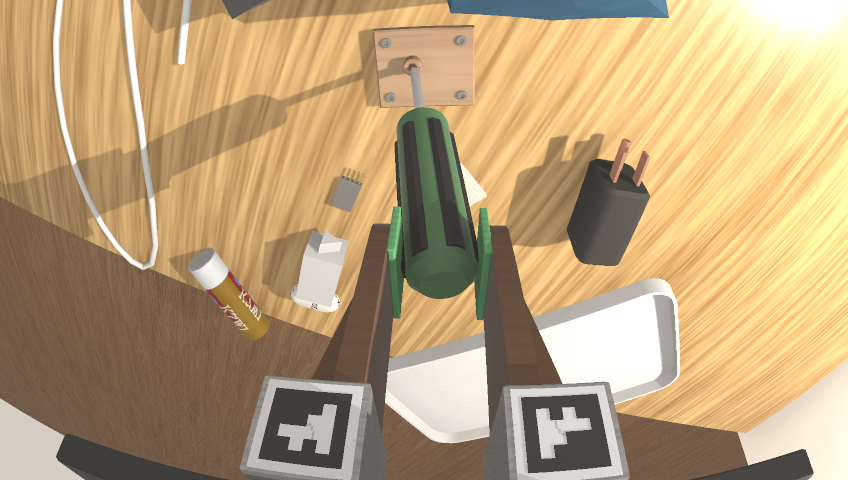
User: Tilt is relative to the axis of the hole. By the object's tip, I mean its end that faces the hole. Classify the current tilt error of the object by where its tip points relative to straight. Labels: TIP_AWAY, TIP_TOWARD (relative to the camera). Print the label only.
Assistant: TIP_TOWARD

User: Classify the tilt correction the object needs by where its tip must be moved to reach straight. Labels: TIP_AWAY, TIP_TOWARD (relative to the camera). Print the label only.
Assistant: TIP_AWAY

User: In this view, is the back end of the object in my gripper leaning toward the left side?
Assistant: No

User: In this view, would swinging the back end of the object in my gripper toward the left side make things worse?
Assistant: No

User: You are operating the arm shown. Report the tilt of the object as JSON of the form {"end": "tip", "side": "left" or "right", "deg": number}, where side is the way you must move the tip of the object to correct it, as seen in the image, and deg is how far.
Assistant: {"end": "tip", "side": "right", "deg": 9}

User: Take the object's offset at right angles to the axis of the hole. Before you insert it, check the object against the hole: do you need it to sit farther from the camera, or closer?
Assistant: Closer

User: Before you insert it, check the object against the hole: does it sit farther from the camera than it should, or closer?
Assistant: Farther

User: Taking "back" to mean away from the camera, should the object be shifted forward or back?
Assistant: forward

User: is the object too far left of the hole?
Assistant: no

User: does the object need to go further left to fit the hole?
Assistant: yes
